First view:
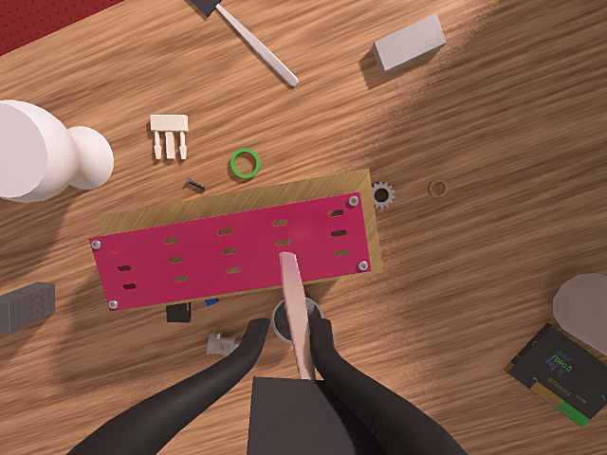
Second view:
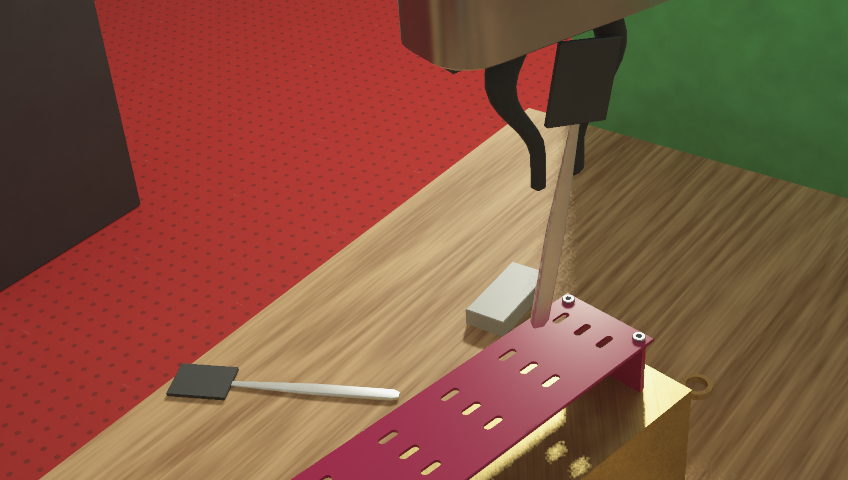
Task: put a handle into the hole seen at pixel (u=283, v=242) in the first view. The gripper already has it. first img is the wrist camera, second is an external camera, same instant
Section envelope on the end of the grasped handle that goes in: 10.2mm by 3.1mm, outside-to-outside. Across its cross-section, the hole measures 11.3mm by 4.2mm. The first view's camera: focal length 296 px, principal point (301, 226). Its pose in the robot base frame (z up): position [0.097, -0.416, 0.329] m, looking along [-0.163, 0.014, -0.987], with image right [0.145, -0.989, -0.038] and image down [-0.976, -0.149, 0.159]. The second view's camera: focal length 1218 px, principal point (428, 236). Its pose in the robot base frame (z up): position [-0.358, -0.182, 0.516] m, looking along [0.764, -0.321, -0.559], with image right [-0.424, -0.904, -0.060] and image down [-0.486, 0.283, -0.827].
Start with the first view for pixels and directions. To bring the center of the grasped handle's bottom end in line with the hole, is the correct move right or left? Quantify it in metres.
Left, 0.005 m
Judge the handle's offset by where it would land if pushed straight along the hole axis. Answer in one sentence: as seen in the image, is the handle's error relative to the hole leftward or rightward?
Its error is rightward.
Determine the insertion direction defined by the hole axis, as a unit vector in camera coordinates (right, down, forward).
[0.04, -0.16, 0.99]
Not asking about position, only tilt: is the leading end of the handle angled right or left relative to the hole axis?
Left
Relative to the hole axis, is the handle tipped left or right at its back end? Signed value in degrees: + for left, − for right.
-8
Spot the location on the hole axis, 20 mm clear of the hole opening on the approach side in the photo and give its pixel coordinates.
(280, 249)
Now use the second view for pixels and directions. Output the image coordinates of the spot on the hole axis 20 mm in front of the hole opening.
(528, 335)
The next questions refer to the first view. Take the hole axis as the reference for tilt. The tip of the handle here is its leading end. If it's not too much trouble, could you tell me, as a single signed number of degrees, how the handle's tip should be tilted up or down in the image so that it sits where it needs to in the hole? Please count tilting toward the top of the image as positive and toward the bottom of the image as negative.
-4°
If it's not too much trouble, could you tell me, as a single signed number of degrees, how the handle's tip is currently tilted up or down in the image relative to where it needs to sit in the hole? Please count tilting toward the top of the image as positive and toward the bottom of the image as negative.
+4°
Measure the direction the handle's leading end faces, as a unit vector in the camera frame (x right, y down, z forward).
[-0.10, -0.23, 0.97]
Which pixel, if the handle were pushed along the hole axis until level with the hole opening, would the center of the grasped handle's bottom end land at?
(289, 245)
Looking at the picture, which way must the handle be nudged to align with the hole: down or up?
Up
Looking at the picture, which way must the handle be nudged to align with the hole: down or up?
Up
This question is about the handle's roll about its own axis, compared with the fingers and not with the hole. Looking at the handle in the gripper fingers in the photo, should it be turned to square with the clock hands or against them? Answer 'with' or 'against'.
against
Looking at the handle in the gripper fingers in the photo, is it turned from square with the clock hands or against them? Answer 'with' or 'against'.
with
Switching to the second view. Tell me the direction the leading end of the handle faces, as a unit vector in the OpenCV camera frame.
[-0.09, 0.83, 0.54]
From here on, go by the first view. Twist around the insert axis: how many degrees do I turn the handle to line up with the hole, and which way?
18°, counterclockwise
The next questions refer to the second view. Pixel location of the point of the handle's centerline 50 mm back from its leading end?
(553, 240)
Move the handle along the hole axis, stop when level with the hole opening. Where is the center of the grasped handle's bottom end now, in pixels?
(538, 365)
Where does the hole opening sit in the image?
(528, 367)
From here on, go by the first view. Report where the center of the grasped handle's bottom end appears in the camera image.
(287, 253)
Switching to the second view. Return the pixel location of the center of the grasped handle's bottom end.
(538, 326)
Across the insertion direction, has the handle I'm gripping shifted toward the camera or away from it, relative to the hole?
It has shifted away from the camera.
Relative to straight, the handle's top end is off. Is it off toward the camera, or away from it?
away
